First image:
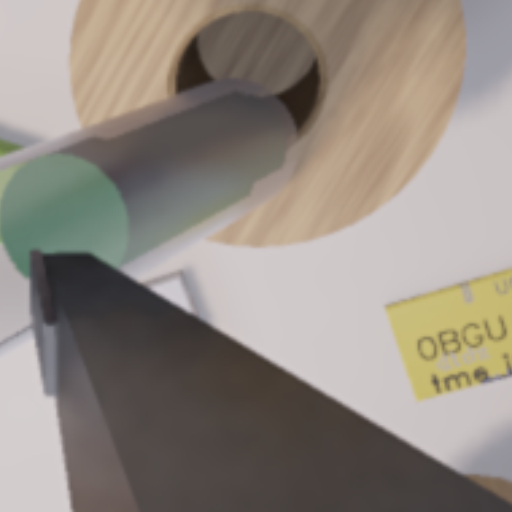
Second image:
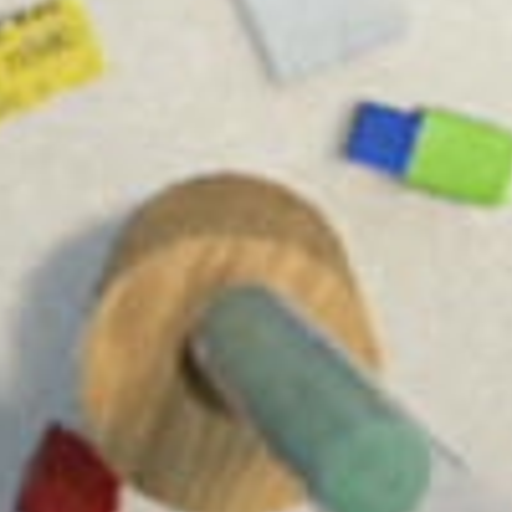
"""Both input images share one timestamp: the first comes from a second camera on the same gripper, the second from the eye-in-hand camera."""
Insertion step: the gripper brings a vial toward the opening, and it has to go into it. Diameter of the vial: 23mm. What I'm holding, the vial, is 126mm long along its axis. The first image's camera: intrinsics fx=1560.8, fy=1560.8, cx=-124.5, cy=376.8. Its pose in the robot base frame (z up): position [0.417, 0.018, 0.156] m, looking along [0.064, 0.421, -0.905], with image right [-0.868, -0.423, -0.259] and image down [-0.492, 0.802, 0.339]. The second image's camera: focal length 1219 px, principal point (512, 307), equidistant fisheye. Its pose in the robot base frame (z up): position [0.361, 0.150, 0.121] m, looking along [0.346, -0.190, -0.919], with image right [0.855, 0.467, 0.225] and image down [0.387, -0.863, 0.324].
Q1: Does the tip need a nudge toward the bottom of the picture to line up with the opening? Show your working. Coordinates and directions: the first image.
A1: Tip at (234, 144), opening at (246, 83)
Gap along the axis ≈ 3.1 mm
Pushed straight in, it lands at (235, 141)
Its miss has a component of 57.8 px toward the bottom of the picture
Scale that way ≈ 5.75 px/mm
Offset = 57.8 / 5.75 = 10.1 mm
=> No

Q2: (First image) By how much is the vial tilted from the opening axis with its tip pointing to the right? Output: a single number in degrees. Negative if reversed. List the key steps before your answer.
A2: Tip at (234, 144)
50 mm back along its center line: (120, 197)
If it were straight, that would be at (216, 215)
The difference has a component of 98.2 px to the left
At about 6.95 px/mm, that's 98.2 / 6.95 = 14.1 mm
Its rear end leans asin(14.1 / 50) = 16° that way, so its tip points to the right
=> +16

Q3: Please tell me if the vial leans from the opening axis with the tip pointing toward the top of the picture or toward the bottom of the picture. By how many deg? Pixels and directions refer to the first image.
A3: Down, 1 degree

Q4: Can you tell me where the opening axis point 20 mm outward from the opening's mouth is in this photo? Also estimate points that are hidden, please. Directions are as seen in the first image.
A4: (240, 104)

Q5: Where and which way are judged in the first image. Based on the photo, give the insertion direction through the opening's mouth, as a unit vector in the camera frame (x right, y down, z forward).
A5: [0.26, -0.34, 0.90]

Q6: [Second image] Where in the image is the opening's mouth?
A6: (237, 367)

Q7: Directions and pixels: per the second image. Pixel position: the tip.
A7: (241, 327)

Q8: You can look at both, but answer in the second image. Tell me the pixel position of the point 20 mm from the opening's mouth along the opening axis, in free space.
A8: (239, 404)

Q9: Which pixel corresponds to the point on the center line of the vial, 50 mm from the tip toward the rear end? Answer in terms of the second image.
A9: (329, 425)

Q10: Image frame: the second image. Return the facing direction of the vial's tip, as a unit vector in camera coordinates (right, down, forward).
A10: [-0.49, -0.32, 0.81]

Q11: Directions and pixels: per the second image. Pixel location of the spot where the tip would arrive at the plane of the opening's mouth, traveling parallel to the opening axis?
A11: (241, 322)

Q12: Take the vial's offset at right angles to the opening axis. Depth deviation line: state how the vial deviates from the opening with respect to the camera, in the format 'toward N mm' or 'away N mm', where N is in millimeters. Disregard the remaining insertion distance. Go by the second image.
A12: toward 10.0 mm

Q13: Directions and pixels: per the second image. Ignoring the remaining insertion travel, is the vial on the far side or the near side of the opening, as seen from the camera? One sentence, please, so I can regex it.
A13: It is on the near side.
